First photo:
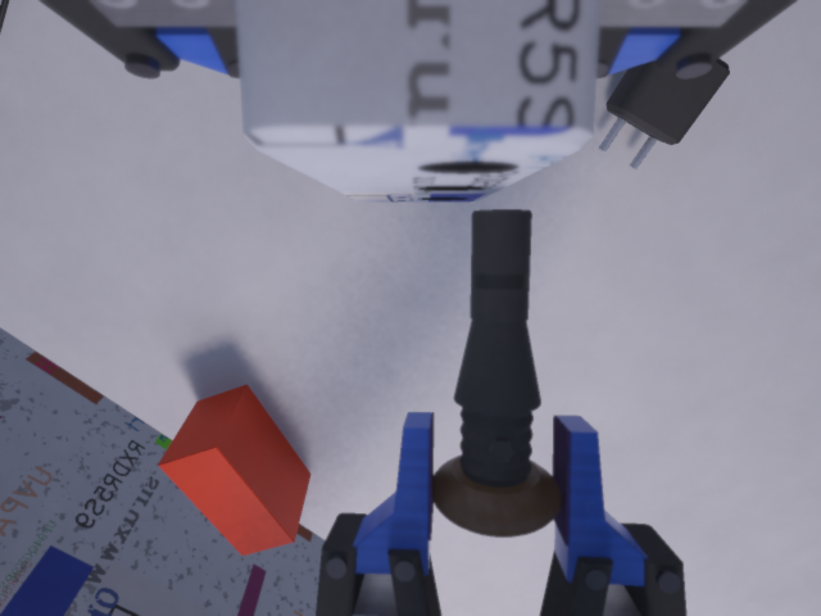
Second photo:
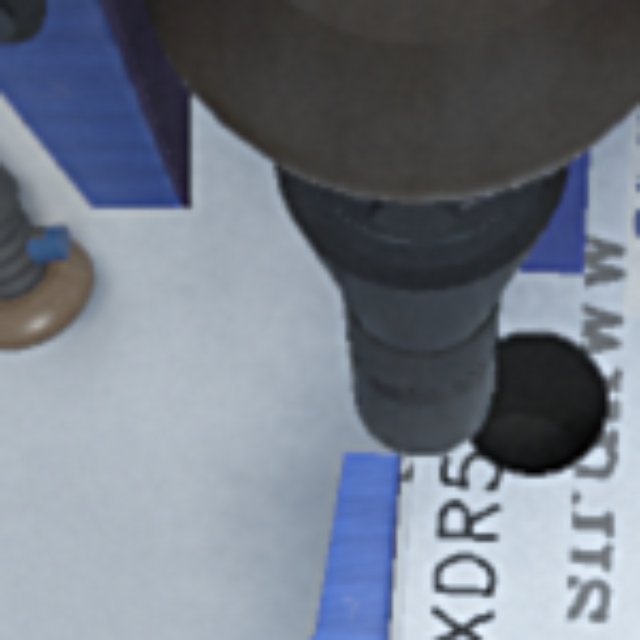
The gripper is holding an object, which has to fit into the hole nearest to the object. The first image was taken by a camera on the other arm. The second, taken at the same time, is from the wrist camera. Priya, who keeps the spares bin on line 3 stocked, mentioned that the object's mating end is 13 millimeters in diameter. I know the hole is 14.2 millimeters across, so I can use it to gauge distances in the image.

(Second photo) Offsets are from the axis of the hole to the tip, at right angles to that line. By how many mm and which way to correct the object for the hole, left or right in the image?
11 mm right
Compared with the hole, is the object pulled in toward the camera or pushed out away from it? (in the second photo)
Pulled in
